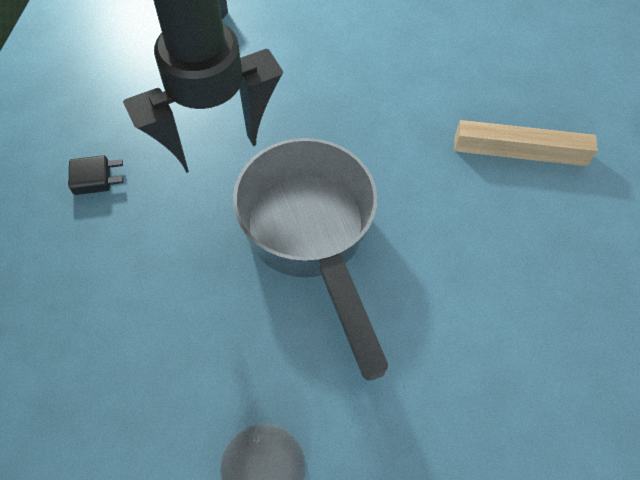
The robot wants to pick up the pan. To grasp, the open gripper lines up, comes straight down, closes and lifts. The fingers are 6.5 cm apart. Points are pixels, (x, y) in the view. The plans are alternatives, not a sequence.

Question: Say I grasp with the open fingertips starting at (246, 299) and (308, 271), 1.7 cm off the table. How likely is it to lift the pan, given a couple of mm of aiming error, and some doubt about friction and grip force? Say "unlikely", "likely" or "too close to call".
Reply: unlikely

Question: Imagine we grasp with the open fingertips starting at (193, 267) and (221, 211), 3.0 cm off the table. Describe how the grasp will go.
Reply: The fingers miss it, and close on air.

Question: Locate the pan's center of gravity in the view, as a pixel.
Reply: (308, 220)
